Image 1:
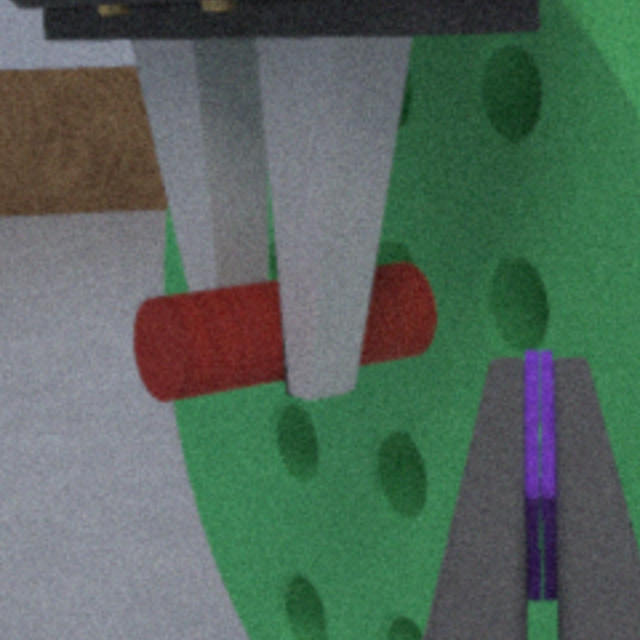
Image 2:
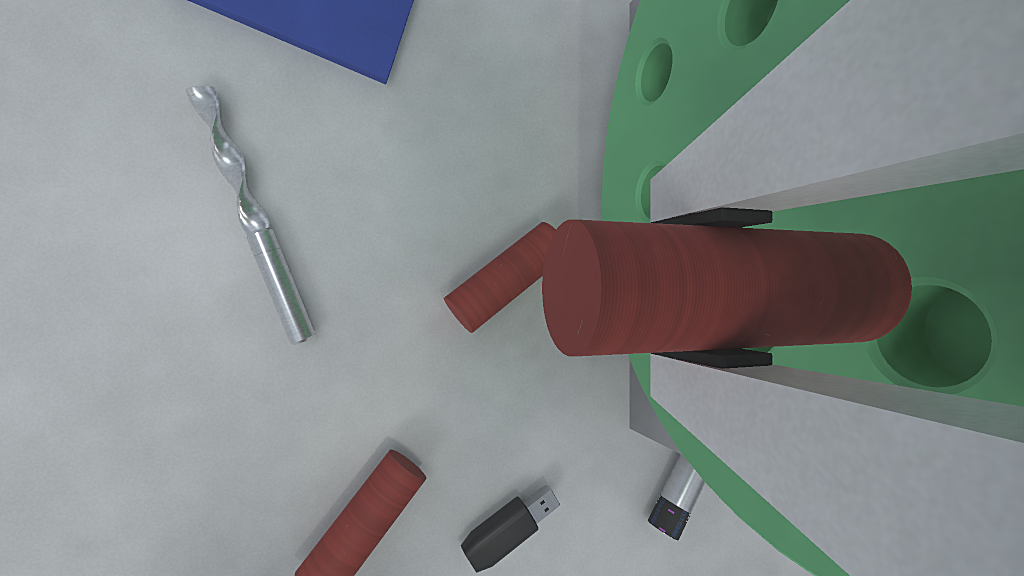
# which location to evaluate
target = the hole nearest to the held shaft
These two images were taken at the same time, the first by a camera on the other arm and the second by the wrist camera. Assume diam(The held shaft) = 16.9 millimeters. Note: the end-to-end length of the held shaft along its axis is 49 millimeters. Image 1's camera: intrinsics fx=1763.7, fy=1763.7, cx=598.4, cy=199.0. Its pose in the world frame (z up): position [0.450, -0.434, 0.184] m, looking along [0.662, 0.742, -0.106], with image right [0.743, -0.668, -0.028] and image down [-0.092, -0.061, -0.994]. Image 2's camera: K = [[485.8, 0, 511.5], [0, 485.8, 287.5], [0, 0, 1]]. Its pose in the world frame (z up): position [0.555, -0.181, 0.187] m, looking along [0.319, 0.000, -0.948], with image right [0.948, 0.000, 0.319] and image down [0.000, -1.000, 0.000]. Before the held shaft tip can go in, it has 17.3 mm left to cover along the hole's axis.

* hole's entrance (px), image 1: (513, 305)
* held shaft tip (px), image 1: (408, 309)
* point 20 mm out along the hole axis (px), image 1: (423, 320)
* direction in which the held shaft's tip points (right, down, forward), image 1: [0.74, -0.09, 0.66]
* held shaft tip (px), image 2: (852, 288)
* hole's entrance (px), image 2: (922, 335)
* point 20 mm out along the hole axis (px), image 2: (835, 339)
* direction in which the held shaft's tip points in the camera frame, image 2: [0.95, 0.00, 0.32]
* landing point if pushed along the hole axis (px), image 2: (927, 288)
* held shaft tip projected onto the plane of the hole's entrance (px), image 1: (485, 296)
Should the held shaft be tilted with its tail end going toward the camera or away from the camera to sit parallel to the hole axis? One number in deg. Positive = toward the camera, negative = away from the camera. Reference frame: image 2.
0
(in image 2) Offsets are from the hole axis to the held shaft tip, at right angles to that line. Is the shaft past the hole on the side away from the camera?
No
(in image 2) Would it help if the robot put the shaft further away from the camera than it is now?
Yes
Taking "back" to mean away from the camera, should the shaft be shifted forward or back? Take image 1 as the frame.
forward
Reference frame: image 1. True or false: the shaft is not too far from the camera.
False
